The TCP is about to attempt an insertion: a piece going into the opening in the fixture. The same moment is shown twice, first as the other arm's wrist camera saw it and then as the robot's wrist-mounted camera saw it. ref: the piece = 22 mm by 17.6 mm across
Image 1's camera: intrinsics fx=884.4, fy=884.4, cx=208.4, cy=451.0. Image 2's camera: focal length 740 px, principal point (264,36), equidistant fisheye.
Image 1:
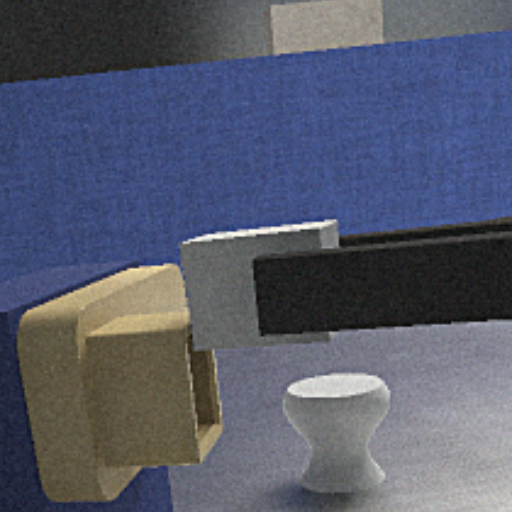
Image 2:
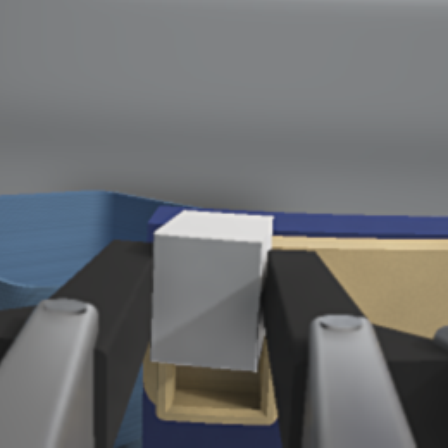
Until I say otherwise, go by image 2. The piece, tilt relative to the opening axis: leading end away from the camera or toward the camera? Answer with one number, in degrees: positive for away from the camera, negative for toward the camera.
1

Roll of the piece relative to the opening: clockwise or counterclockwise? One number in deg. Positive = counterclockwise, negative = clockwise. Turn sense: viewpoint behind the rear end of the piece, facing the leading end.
0

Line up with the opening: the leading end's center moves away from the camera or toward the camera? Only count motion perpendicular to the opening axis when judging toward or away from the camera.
Away

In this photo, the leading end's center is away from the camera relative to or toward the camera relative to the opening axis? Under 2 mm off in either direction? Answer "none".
Toward

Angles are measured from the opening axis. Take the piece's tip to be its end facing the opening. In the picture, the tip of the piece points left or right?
right

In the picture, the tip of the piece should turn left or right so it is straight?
left

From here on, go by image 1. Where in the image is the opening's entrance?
(205,384)

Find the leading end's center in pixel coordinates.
(200,291)

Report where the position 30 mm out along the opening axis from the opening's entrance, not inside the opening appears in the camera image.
(342,376)

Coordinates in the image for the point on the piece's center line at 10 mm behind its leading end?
(244,287)

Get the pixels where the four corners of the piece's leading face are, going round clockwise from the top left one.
(178,243), (206,234), (219,333), (193,350)

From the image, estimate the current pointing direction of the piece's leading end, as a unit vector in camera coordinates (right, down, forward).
[-0.94, 0.02, 0.34]

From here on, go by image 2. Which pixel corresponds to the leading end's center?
(225,267)

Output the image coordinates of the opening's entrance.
(218,360)

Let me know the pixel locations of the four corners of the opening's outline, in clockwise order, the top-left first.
(174,304), (267,309), (261,412), (171,407)

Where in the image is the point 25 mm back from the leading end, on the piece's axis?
(208,297)

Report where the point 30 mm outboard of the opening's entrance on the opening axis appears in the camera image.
(215,420)

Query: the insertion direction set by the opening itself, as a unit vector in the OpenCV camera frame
[-0.04, 0.08, 1.00]

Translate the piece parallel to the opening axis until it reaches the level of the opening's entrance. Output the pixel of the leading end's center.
(225,266)

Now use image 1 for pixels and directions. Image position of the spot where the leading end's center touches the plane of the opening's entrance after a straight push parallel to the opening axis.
(194,291)
